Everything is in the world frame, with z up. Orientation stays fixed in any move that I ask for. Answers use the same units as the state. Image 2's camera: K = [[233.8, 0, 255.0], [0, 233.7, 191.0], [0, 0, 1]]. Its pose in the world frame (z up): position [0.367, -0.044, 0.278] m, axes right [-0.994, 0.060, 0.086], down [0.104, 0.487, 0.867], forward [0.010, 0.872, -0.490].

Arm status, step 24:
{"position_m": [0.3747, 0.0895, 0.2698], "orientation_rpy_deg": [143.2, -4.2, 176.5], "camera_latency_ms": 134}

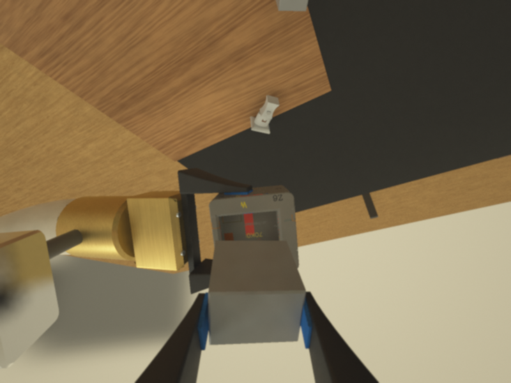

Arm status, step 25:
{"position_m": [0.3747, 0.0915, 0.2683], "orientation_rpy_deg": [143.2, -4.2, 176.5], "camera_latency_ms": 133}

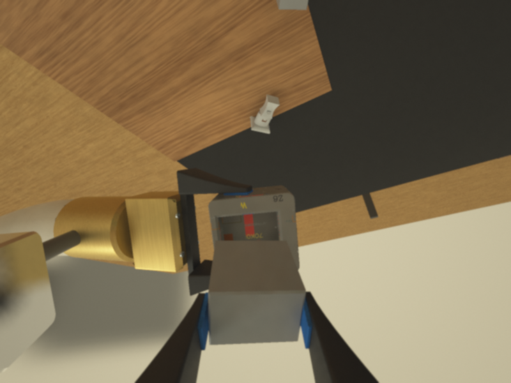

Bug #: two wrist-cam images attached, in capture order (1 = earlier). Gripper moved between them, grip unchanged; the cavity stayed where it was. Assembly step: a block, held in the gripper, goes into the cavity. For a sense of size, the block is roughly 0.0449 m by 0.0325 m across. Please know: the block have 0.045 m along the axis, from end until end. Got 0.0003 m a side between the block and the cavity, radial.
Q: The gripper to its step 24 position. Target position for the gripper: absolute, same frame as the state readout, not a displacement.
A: [0.3747, 0.0895, 0.2698]
